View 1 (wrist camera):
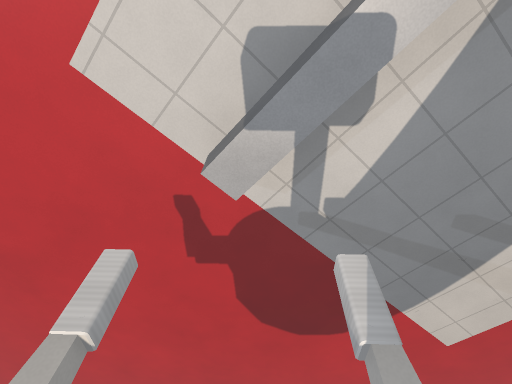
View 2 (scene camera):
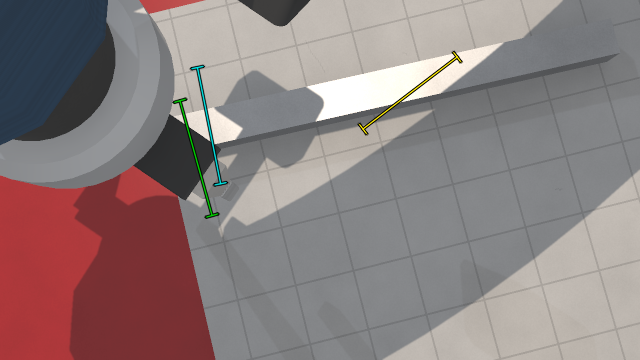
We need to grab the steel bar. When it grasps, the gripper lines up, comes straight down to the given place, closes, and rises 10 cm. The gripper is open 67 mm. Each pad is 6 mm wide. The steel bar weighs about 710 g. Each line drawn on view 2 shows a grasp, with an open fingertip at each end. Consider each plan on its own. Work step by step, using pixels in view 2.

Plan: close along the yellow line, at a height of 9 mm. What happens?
Open fingertips: (363, 129) and (457, 57)
Way in: a finger hits the steel bar at (466, 56).
Answer: A finger hits the steel bar on the way in.

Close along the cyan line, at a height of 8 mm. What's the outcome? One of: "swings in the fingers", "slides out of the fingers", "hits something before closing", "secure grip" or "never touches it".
Open fingertips: (197, 67) and (220, 183)
Way in: clear.
The fingers overlap it by 10 mm from their tips.
Width at the pads: 19 mm
Once gripped, the pads press on it head-on.
Weight: about 710 g
Center of mass: (391, 89), 104 mm horizontally from the middle of where it's gripped
That's more twist than the pads can resist.
Answer: swings in the fingers
